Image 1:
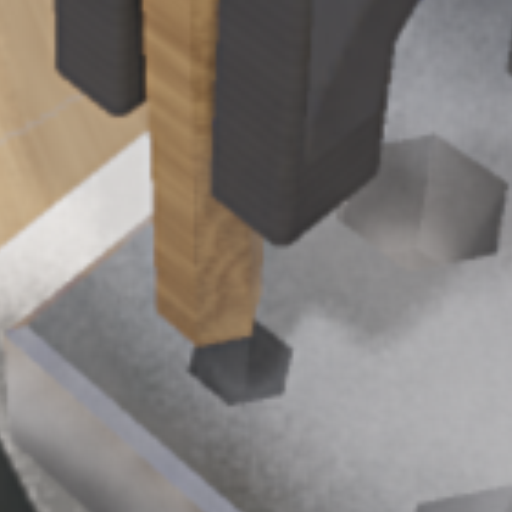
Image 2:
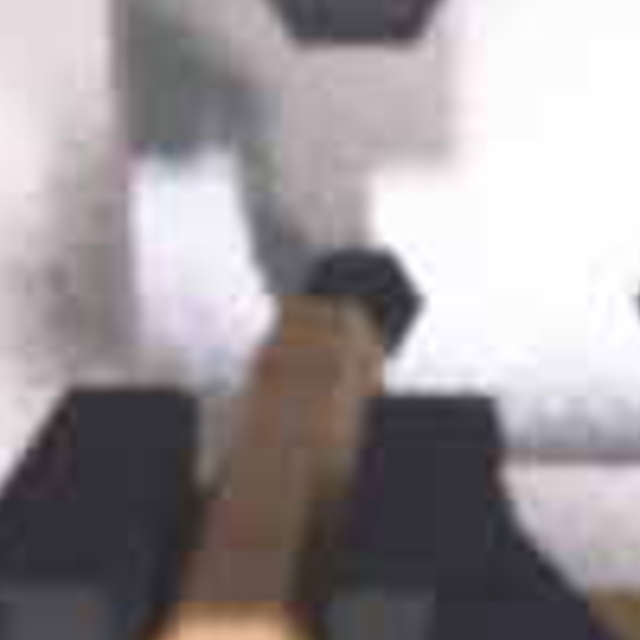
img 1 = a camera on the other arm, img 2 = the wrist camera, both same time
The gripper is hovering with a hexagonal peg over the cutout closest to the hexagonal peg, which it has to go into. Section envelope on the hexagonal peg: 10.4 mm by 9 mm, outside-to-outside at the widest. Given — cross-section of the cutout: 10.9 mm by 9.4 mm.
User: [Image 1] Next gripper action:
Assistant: Shift the hexagonal peg 3.3 mm right. Then push it straight in.
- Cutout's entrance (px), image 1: x=240, y=360
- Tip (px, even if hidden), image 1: x=209, y=305
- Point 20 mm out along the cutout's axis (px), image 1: x=248, y=242
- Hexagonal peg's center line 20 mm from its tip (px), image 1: x=207, y=185
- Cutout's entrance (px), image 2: x=360, y=303
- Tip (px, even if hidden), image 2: x=319, y=354
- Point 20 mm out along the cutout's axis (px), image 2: x=345, y=370
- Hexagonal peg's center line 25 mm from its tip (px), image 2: x=290, y=469
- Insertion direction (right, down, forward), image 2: [-0.02, -0.30, 0.95]
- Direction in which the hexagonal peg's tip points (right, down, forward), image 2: [-0.02, -0.34, 0.94]
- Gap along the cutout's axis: 8.6 mm
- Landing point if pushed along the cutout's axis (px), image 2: x=327, y=326
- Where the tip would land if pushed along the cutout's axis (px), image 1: x=206, y=354
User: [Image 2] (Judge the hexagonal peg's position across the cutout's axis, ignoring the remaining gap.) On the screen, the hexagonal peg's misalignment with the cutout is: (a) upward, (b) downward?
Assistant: (b) downward
